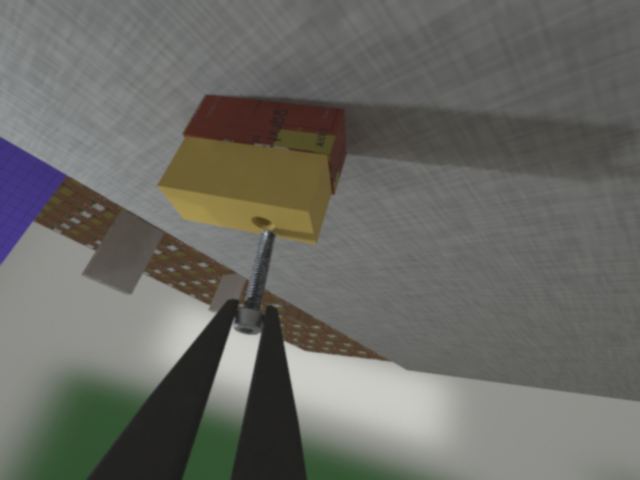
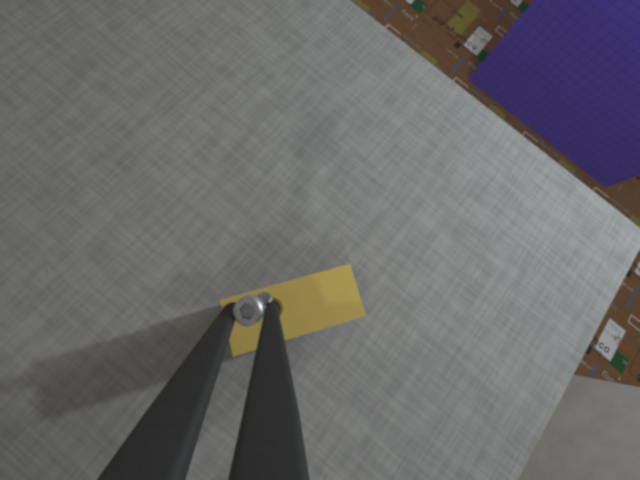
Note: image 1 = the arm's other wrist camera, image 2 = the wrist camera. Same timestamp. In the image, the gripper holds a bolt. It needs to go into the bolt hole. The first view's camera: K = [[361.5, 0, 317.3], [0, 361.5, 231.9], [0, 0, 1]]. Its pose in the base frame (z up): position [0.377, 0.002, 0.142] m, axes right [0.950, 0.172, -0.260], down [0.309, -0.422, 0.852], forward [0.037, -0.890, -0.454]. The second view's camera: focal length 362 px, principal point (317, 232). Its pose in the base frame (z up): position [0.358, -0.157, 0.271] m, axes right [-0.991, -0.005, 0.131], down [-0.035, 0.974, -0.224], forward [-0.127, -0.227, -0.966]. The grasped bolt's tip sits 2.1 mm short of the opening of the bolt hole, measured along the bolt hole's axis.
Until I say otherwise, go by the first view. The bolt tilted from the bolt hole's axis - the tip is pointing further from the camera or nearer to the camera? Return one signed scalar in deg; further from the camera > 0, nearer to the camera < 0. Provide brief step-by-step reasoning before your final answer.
If it were straight, the bolt would be seen about 66° from end-on
It's seen about 57° from end-on
Its rear end leans 66 - 57 = 9° nearer to the camera, so its tip points further from the camera
Final answer: 9
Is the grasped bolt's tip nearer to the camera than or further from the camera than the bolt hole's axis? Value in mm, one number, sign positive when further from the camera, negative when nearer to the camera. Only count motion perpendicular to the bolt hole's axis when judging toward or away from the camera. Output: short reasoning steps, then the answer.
Tip at (268, 233), bolt hole at (262, 223)
Gap along the axis ≈ 2.1 mm
Pushed straight in, it lands at (270, 230)
Its miss has a component of 4.0 px further from the camera
Scale that way ≈ 0.84 px/mm
Offset = 4.0 / 0.84 = 4.8 mm
Final answer: 4.8
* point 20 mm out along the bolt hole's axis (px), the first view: (249, 259)
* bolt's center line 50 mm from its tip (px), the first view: (247, 328)
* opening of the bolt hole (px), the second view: (271, 308)
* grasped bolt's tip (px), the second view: (265, 298)
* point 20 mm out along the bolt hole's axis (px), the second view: (272, 307)
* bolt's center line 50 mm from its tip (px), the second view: (247, 311)
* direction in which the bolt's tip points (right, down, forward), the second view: [0.00, 0.08, 1.00]
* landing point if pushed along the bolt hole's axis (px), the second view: (265, 299)
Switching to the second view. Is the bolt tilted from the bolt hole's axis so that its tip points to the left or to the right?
right
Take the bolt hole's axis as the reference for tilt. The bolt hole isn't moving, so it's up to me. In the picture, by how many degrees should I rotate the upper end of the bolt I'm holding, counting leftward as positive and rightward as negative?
-7°
